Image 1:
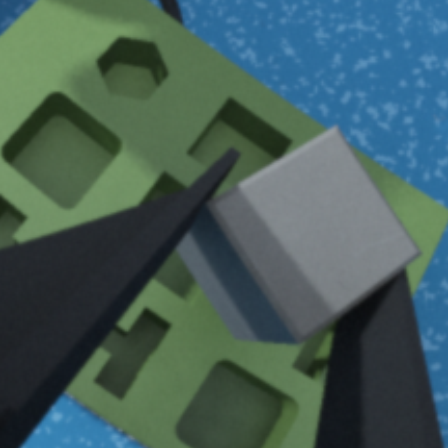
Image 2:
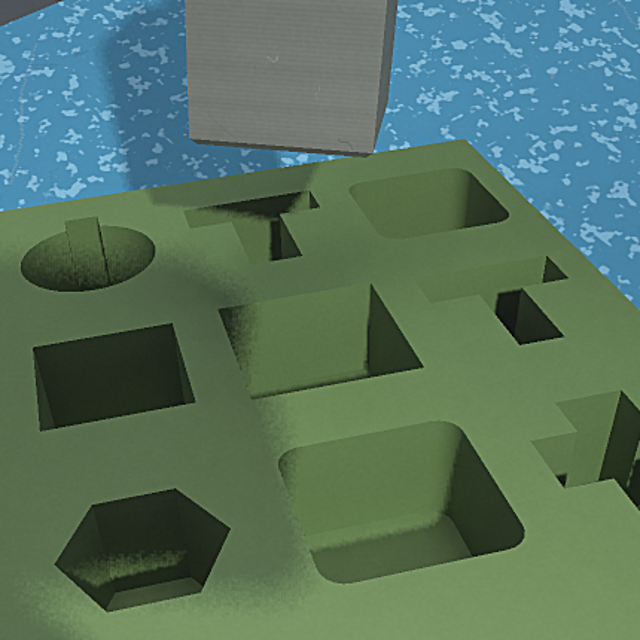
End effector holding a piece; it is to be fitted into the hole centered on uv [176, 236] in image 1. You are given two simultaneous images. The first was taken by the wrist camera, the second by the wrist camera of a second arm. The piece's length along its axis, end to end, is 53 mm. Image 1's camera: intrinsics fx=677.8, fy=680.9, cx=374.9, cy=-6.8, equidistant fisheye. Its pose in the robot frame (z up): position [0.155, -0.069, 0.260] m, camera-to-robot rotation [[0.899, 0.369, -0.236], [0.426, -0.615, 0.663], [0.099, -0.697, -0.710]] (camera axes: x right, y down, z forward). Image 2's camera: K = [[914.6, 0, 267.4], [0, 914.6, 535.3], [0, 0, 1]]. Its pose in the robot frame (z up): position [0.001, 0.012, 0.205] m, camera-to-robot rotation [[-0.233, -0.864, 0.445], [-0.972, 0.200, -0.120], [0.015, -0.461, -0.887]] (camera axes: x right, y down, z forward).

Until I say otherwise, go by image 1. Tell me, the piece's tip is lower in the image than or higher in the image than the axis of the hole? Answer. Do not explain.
lower

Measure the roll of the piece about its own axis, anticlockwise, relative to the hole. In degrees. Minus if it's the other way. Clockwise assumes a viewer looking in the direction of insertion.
-23

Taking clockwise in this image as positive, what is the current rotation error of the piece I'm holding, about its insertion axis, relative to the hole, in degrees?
+23°

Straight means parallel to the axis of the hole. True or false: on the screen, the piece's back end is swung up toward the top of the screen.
False

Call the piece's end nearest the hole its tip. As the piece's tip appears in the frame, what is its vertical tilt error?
Tip tilted up

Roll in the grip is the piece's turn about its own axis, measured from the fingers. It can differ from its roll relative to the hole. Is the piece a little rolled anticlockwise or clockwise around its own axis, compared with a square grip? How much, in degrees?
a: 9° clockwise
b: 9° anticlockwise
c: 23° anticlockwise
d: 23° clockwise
d

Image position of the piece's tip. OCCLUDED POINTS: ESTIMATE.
x=249, y=261

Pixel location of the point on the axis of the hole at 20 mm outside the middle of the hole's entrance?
x=186, y=217

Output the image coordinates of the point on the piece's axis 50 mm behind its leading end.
x=314, y=233

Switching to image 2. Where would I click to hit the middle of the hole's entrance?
x=315, y=336

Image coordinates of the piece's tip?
x=294, y=125

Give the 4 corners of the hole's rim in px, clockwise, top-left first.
x=217, y=309, x=370, y=282, x=424, y=367, x=251, y=399

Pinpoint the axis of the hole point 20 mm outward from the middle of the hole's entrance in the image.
x=312, y=217

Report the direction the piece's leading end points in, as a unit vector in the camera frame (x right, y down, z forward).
[-0.02, 0.76, 0.64]

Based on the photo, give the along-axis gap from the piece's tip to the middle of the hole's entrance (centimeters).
2.64 cm

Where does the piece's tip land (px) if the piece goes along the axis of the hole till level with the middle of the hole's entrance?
x=300, y=281

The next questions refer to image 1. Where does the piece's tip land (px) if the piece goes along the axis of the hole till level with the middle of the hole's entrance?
x=228, y=280
